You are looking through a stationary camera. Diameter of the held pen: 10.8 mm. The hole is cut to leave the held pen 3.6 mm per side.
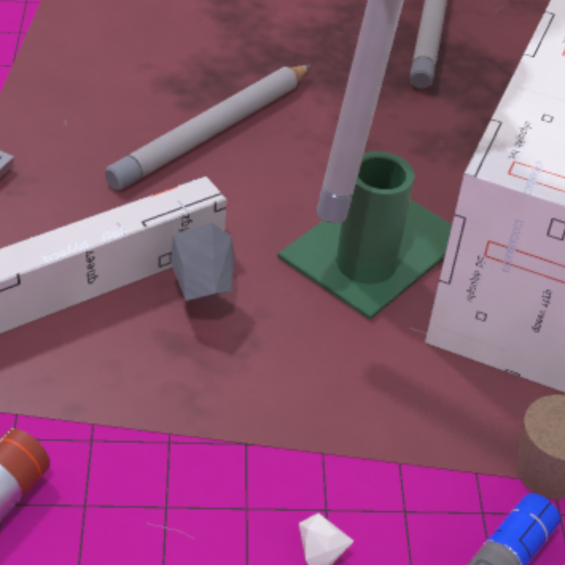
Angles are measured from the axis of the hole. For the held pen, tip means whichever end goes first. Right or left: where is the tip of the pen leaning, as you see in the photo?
left

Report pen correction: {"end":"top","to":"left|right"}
{"end":"top","to":"left"}

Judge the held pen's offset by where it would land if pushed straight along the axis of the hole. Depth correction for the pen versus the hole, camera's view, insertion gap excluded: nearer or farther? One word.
farther

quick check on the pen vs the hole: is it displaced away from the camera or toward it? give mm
toward the camera, 30.3 mm

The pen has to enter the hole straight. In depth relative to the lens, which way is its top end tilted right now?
Away from the lens

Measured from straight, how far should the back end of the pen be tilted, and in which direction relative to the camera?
10°, toward the camera

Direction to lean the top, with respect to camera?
Toward the camera.

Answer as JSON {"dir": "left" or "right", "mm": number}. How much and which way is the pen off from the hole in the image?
{"dir": "left", "mm": 15.5}

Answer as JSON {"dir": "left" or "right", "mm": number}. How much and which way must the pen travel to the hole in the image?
{"dir": "right", "mm": 15.5}
